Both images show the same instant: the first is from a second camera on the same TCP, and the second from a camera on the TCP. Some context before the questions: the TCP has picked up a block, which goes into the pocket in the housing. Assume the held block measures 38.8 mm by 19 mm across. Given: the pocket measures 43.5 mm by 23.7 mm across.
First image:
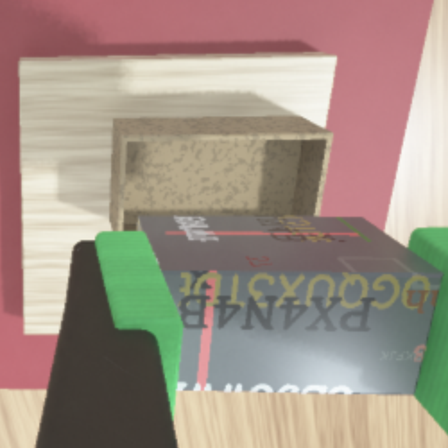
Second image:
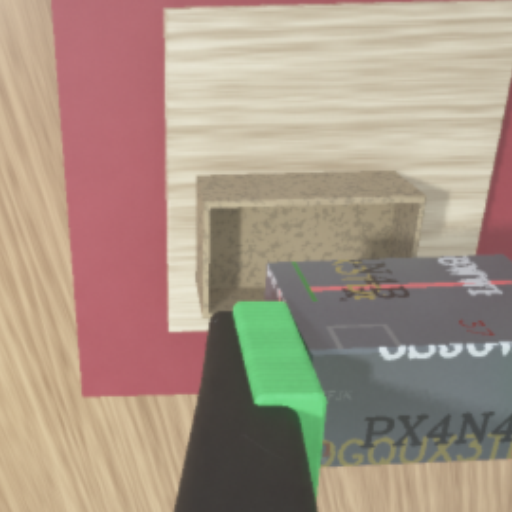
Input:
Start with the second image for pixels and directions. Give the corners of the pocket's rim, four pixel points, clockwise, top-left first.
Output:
(210, 207), (420, 202), (403, 308), (208, 313)
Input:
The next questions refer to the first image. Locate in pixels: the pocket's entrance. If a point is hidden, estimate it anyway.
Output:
(220, 193)
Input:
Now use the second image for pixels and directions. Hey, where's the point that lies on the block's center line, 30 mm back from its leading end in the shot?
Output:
(443, 405)
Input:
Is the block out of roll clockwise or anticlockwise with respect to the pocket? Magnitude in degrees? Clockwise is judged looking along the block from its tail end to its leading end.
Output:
0 degrees
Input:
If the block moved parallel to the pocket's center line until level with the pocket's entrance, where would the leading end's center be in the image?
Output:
(329, 242)
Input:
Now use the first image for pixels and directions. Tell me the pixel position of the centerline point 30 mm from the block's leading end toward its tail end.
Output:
(287, 333)
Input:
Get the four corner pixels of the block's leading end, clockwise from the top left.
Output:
(140, 217), (357, 218), (340, 312), (135, 310)
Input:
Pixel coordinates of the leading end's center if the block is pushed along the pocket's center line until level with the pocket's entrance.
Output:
(202, 209)
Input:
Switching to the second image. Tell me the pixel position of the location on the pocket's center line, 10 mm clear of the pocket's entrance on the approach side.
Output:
(320, 276)
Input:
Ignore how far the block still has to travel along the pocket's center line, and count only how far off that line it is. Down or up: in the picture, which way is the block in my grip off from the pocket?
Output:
up
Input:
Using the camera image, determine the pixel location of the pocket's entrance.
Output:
(310, 260)
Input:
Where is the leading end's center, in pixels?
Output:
(376, 310)
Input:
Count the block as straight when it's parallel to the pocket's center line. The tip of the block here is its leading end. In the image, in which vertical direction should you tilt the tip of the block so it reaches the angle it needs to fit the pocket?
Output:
Down
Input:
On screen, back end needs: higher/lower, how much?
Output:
Higher, 2°
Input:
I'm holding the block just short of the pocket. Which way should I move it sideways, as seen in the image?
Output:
Left.
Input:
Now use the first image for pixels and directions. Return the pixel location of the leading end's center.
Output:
(241, 266)
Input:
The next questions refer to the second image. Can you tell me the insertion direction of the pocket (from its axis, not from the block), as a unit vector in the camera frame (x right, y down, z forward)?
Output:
[-0.01, -0.50, 0.87]
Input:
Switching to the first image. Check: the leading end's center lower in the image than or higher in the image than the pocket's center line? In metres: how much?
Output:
lower, 0.0038 m
